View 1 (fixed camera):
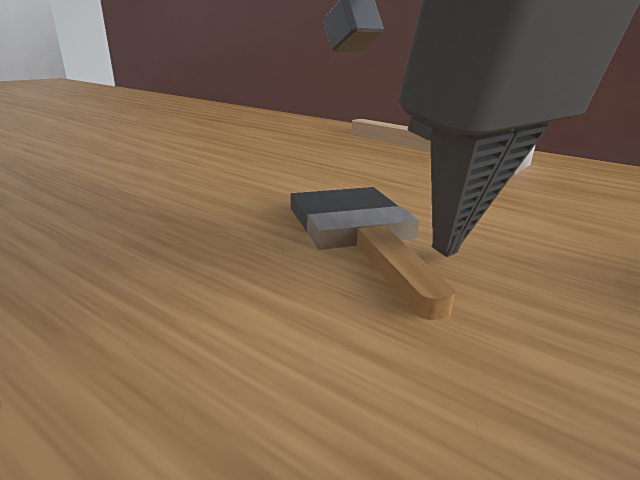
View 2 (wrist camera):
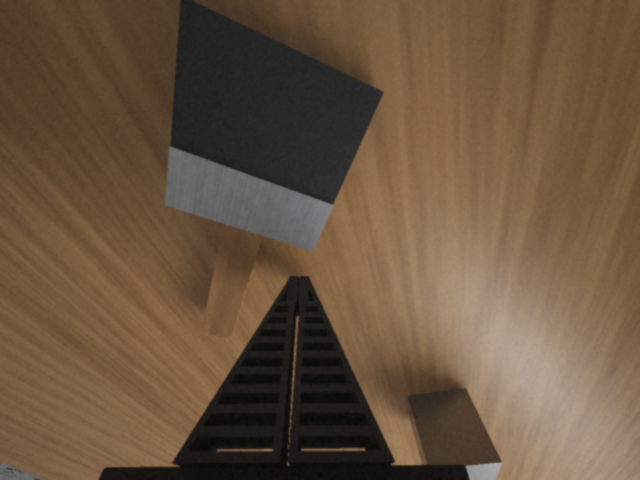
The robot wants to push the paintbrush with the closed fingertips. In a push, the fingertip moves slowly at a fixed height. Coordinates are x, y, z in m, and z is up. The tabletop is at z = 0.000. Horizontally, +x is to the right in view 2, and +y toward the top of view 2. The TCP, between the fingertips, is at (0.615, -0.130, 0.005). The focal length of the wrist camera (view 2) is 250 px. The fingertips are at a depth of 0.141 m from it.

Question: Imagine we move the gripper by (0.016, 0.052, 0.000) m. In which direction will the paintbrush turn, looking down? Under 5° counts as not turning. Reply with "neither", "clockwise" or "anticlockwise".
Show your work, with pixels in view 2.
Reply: The push goes from (299, 282) to (329, 194).
In view 2, it goes mostly up.
The center of mass is at (252, 200).
The push's line passes right of the center of mass.
Pushing up, right of the center of mass, turns it counterclockwise.
Answer: anticlockwise

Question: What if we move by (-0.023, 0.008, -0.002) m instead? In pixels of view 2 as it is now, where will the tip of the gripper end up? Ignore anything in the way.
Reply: (257, 268)

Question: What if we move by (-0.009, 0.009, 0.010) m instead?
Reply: (279, 282)
